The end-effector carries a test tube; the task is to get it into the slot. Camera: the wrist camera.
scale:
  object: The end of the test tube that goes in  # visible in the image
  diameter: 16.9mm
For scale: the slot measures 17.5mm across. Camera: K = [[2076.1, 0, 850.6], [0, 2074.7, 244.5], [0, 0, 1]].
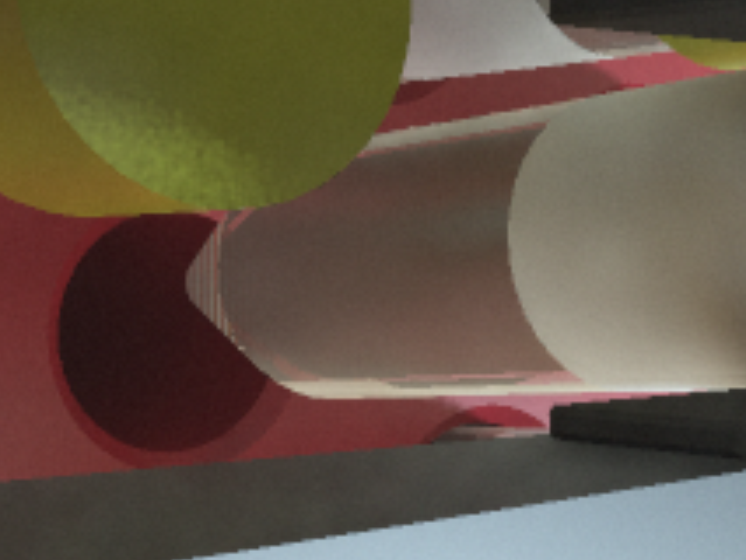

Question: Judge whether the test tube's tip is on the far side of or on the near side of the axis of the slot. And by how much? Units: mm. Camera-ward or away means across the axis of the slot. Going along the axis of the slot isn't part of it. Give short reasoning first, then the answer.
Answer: Tip at [212, 283], slot at [183, 331]
Gap along the axis ≈ 2.0 mm
Pushed straight in, it lands at [197, 283]
Its miss has a component of 13.5 px to the far side
Scale that way ≈ 12.6 px/mm
Offset = 13.5 / 12.6 = 1.1 mm
Final answer: far side, 1.1 mm
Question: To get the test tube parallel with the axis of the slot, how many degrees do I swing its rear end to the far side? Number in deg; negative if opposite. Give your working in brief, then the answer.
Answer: If it were straight, the test tube would be seen about 31° from end-on
It's seen about 30° from end-on
Its rear end leans 31 - 30 = 1° to the near side, so its tip points to the far side
Final answer: +1
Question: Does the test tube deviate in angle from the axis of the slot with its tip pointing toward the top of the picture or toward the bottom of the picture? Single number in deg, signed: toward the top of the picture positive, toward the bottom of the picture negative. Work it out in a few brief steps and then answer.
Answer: Tip at [212, 283]
50 mm back along its center line: [689, 236]
If it were straight, that would be at [702, 278]
The difference has a component of 42.4 px toward the top of the picture
At about 18.14 px/mm, that's 42.4 / 18.14 = 2.3 mm
Its rear end leans asin(2.3 / 50) = 3° that way, so its tip points toward the bottom of the picture
Final answer: -3
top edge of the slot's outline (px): [185, 209]
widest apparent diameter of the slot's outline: 244 px
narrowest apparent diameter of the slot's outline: 220 px
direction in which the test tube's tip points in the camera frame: [-0.73, 0.06, 0.68]
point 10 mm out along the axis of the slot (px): [261, 332]
